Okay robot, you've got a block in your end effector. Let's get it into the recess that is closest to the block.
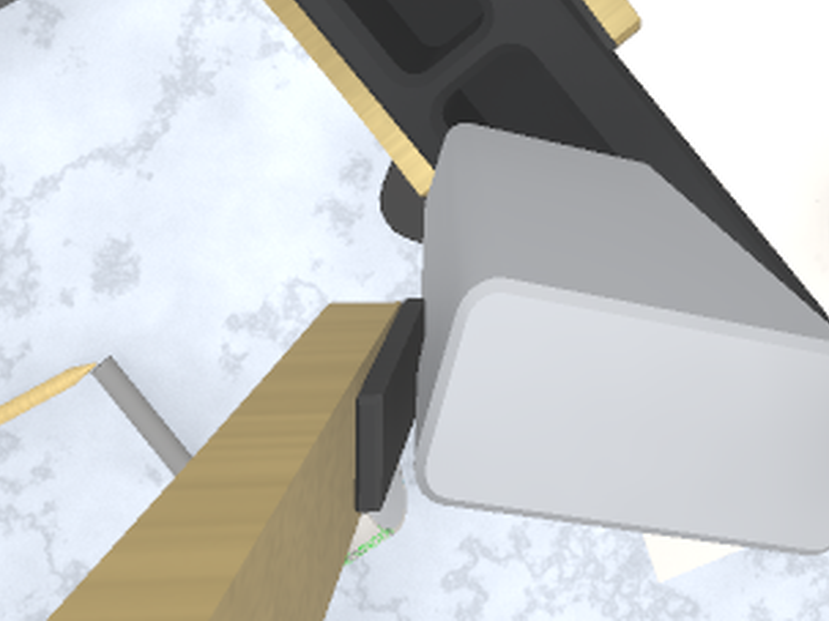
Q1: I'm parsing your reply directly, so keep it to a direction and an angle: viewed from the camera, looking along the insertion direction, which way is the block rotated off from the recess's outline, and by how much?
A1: counterclockwise 34.9°

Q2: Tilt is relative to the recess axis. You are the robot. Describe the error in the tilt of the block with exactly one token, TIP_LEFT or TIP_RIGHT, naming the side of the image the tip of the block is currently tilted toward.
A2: TIP_LEFT

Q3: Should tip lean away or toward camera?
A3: toward

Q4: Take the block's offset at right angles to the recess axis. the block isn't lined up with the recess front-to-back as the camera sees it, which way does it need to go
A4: forward, toward the camera

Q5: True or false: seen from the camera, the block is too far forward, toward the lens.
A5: False

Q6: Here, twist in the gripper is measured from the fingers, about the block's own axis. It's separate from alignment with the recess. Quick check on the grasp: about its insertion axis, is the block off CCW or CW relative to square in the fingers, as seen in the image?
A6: CW

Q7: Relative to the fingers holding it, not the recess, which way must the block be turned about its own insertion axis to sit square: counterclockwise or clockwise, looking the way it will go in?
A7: Counterclockwise

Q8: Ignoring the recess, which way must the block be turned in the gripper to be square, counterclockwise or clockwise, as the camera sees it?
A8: It must be turned counterclockwise in the gripper.
